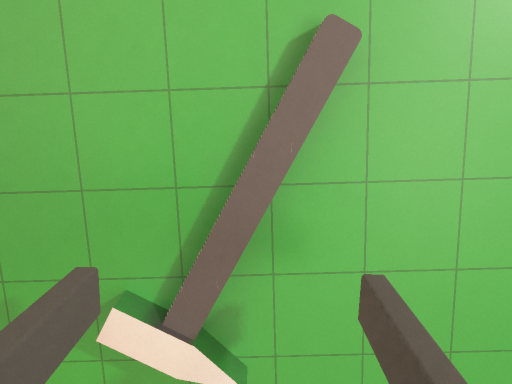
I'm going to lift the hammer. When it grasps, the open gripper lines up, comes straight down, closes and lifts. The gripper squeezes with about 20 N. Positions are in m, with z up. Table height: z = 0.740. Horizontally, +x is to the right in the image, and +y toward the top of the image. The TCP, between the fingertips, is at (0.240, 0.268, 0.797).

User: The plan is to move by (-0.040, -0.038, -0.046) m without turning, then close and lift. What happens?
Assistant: It's held firmly, and lifts cleanly.

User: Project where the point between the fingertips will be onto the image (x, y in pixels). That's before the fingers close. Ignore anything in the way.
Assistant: (161, 321)

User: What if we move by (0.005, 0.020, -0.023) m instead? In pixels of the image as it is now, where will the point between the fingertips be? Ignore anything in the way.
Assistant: (242, 229)

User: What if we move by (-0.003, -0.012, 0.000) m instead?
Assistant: (223, 320)
